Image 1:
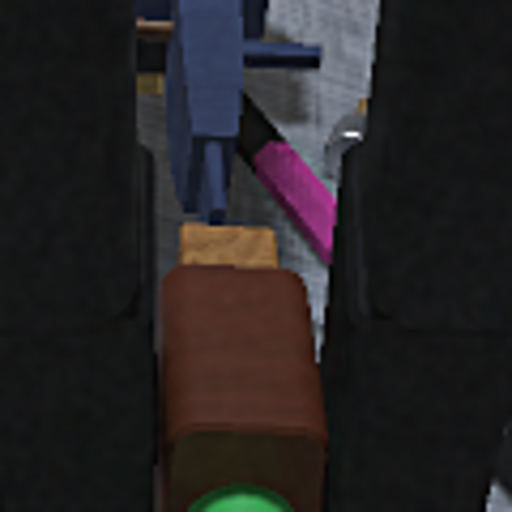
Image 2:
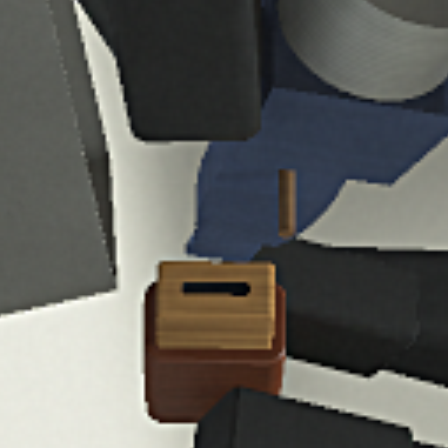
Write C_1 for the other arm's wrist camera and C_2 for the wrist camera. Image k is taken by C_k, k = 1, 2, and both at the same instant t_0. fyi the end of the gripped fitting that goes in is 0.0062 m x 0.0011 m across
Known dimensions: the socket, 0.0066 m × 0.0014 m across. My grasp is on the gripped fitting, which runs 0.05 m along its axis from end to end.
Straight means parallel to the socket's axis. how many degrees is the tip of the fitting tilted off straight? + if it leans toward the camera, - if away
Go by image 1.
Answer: -15°
